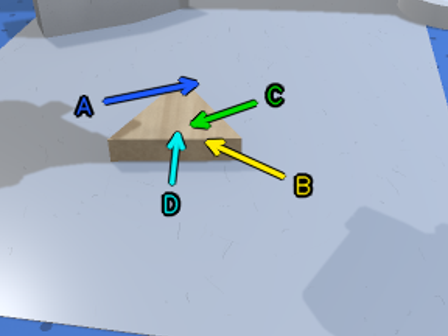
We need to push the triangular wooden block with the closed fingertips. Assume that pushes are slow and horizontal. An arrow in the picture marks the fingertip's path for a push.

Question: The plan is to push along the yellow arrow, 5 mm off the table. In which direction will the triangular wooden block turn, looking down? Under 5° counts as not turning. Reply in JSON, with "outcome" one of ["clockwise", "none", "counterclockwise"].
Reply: {"outcome": "counterclockwise"}
